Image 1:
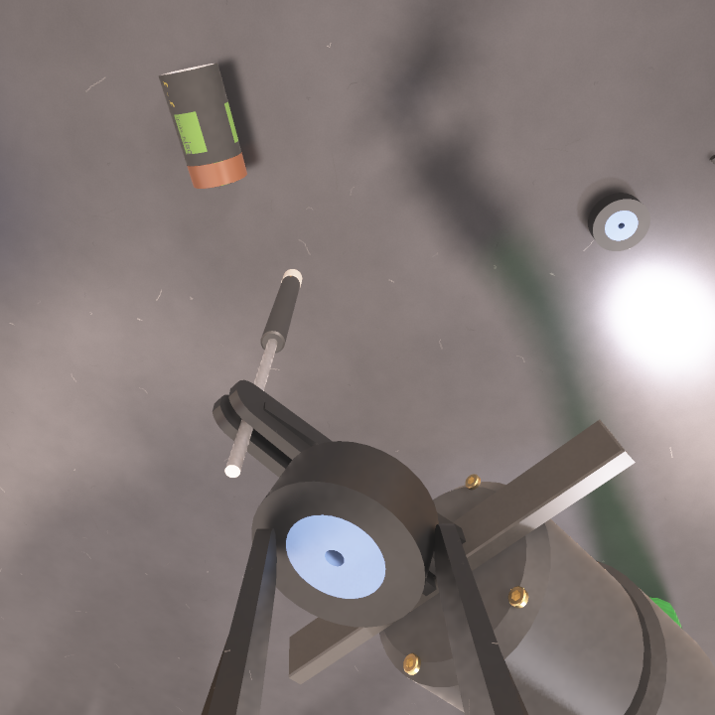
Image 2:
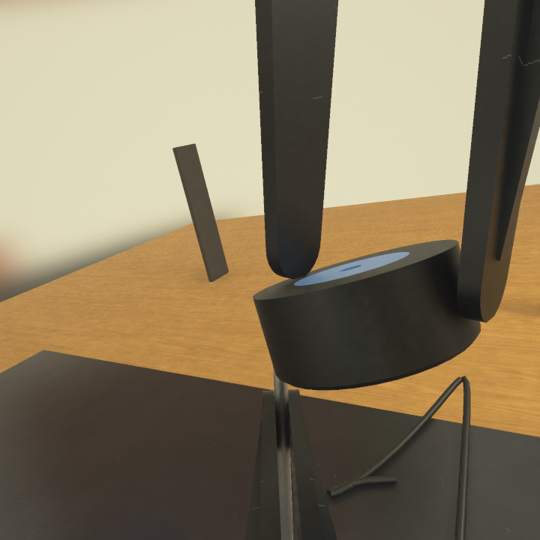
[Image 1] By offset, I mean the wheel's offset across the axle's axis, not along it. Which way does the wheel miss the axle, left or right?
right

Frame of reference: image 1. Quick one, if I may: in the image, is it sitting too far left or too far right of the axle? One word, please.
right

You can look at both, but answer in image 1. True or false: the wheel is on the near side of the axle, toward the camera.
False

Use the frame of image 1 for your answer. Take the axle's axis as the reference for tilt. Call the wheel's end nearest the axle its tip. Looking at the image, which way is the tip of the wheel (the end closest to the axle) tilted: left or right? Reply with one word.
right

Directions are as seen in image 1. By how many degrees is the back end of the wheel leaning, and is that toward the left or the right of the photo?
18°, toward the left.

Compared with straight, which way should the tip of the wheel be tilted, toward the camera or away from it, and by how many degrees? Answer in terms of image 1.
Away from the camera, 4°
